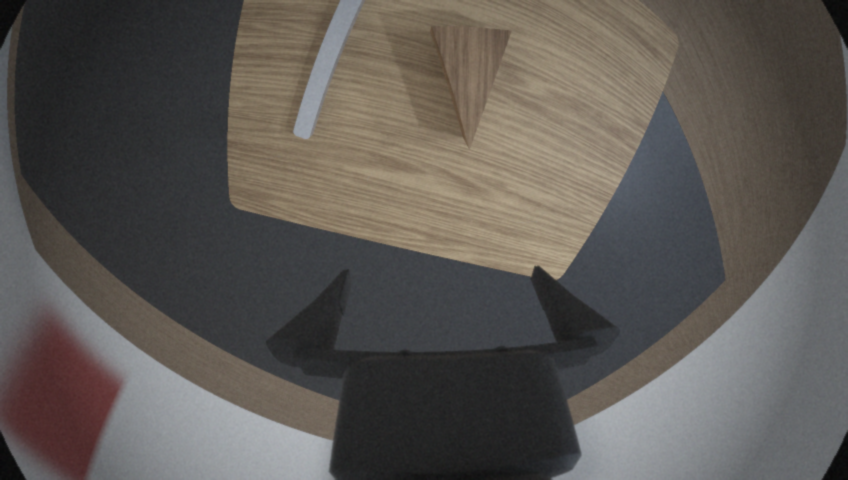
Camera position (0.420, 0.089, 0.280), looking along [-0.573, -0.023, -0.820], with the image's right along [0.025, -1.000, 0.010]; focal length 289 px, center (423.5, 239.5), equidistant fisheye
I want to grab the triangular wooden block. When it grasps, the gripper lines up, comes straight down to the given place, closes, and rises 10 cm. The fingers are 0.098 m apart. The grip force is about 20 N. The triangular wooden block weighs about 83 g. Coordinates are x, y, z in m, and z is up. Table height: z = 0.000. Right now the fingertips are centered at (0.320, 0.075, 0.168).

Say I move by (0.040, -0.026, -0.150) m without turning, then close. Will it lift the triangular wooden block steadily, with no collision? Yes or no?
Yes

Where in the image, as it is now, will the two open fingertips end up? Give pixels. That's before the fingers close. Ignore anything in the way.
(409, 130) and (514, 132)
